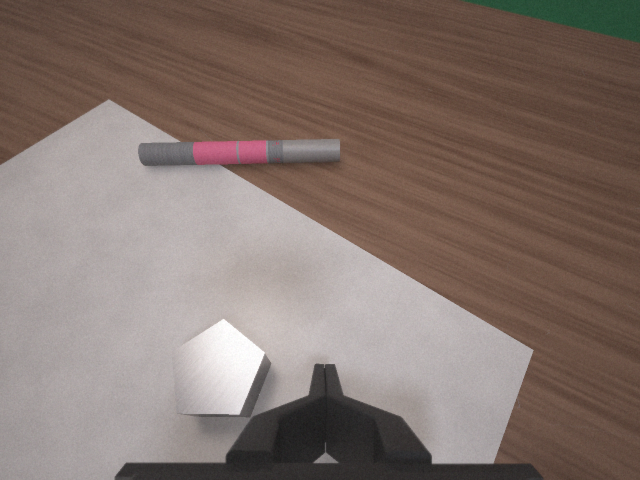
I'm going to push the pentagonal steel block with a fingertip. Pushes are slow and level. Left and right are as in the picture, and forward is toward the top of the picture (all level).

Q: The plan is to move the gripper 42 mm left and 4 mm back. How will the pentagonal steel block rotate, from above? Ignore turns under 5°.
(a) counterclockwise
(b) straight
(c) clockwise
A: c
